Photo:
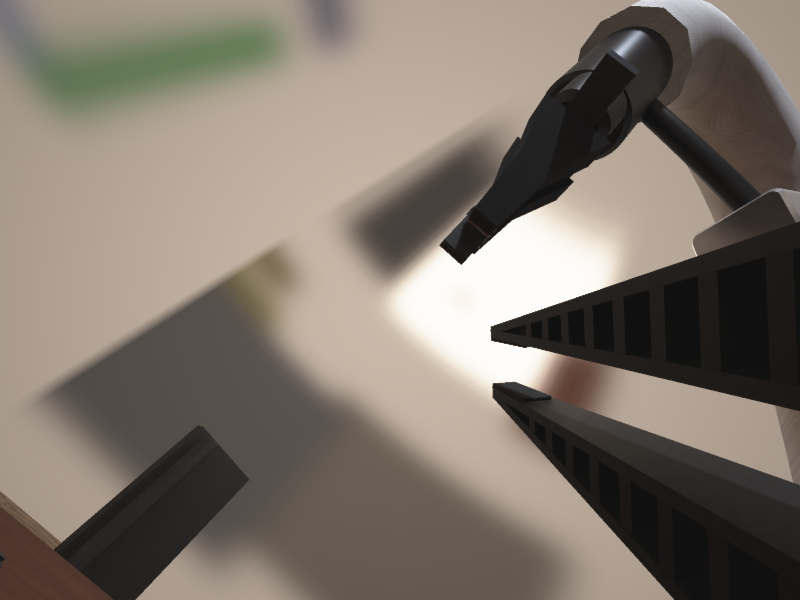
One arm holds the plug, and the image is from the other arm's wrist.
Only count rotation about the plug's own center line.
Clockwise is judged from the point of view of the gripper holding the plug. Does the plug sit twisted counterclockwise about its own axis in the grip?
Yes
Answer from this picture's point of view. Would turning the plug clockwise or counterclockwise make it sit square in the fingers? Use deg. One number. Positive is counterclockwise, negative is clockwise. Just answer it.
5
